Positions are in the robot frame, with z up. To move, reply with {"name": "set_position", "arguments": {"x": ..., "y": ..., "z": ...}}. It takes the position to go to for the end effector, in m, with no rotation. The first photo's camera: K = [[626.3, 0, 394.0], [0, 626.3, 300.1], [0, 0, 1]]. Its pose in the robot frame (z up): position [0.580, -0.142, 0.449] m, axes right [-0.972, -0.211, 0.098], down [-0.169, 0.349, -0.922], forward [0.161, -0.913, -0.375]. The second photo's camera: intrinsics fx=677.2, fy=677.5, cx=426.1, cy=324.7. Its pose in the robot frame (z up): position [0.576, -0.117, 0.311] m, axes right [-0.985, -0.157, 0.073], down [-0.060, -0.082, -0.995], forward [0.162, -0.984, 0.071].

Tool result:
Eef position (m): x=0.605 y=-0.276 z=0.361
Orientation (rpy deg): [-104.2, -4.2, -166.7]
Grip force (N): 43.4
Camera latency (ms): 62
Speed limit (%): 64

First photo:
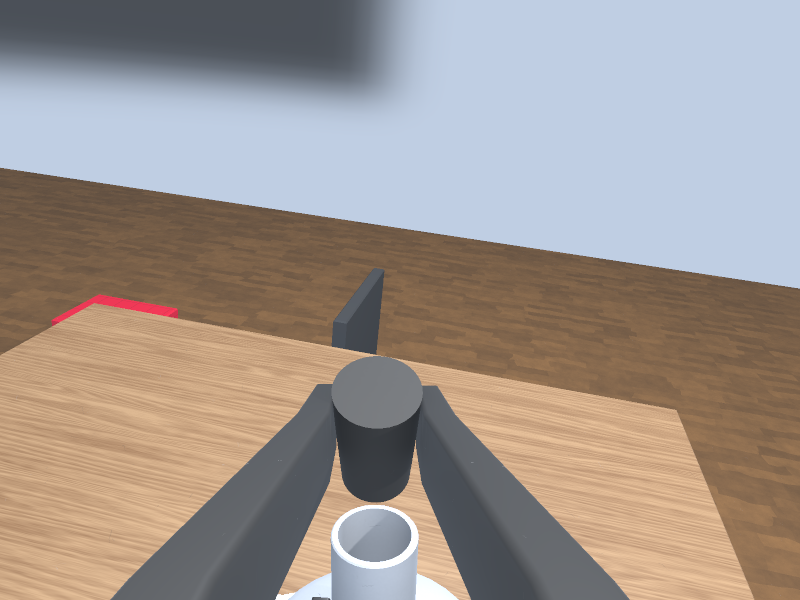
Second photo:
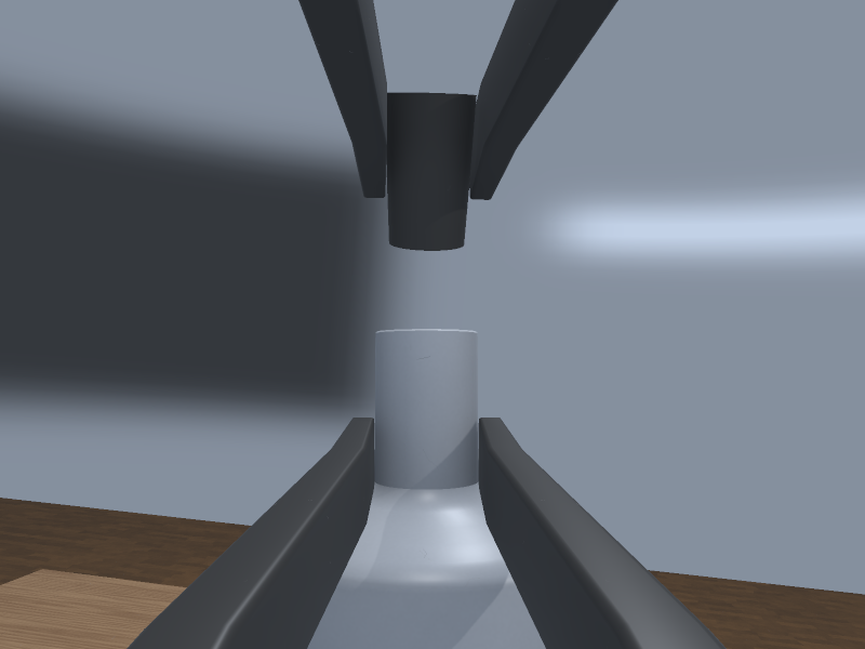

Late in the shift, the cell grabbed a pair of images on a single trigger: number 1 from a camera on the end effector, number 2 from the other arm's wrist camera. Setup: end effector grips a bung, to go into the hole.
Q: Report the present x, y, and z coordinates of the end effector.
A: x=0.605 y=-0.276 z=0.361
